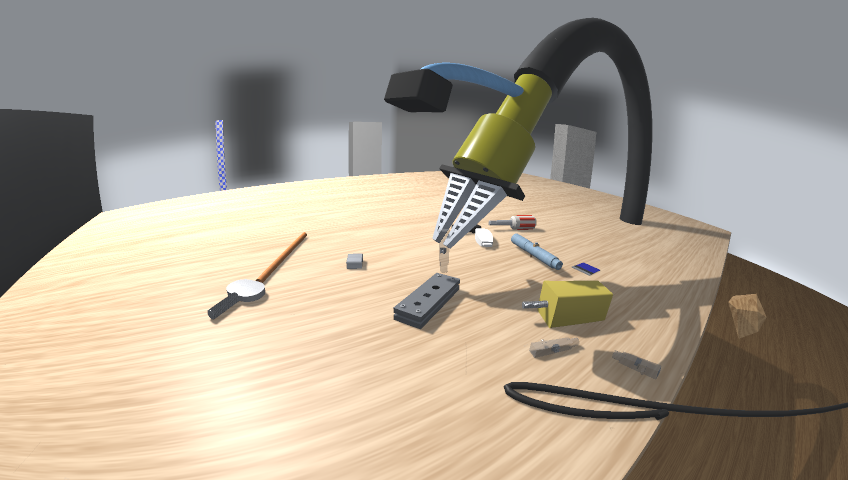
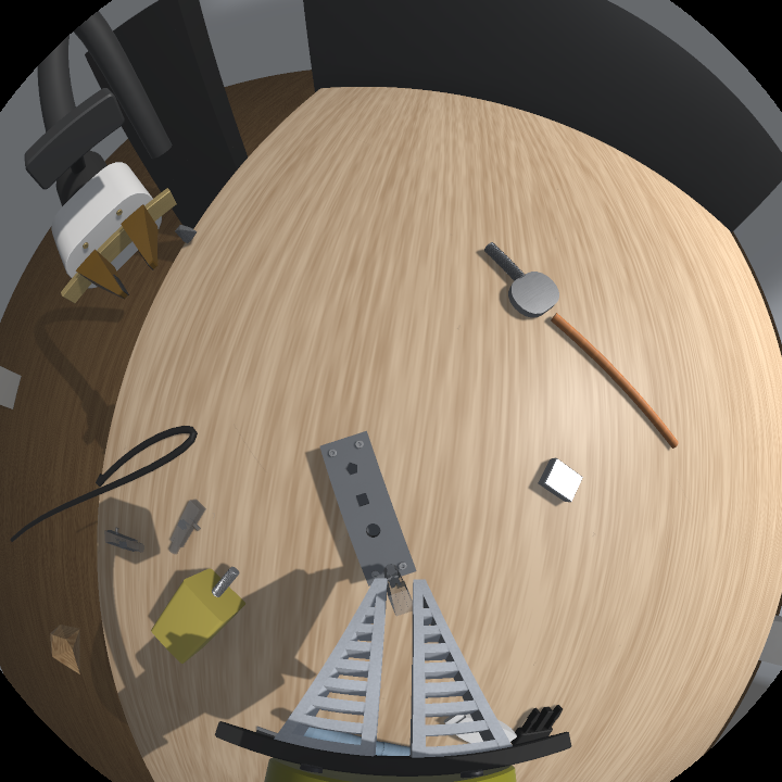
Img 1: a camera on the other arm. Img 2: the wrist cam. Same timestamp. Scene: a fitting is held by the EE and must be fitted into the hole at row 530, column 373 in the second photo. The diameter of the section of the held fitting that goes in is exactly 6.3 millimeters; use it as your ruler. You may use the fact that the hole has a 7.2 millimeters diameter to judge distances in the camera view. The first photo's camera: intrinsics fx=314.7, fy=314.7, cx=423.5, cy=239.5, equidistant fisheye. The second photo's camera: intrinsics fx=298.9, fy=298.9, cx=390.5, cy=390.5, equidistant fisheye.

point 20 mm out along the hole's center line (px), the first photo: [437, 267]
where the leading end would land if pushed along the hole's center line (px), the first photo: [443, 278]
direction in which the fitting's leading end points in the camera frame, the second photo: [-0.09, 0.28, 0.96]

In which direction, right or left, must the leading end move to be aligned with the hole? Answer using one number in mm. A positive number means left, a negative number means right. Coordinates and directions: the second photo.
+8.5
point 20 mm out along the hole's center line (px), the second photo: [371, 538]
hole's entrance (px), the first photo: [435, 287]

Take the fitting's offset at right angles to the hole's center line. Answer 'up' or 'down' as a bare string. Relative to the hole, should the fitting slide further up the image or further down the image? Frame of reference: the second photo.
up

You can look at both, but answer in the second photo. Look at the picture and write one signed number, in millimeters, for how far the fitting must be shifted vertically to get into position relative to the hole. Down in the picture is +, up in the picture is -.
-18.5 mm
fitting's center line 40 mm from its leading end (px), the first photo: [444, 230]

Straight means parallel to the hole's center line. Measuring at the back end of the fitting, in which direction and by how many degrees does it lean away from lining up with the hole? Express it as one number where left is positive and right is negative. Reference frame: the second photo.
-4°

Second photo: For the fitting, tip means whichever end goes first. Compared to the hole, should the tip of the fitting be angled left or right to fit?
Right.
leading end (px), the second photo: [390, 569]
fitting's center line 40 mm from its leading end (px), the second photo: [401, 603]

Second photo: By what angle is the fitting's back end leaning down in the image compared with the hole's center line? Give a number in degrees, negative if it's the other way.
0
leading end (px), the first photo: [443, 271]
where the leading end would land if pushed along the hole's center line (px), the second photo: [390, 565]
